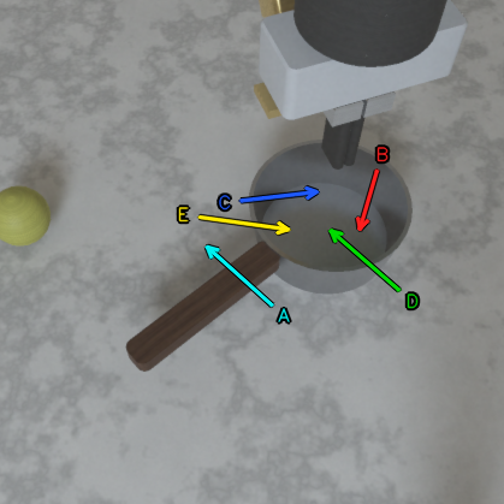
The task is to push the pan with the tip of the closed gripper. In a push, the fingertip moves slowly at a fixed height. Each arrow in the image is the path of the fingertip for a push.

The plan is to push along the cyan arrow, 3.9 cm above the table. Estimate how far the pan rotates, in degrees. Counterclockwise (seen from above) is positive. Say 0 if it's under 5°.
-32
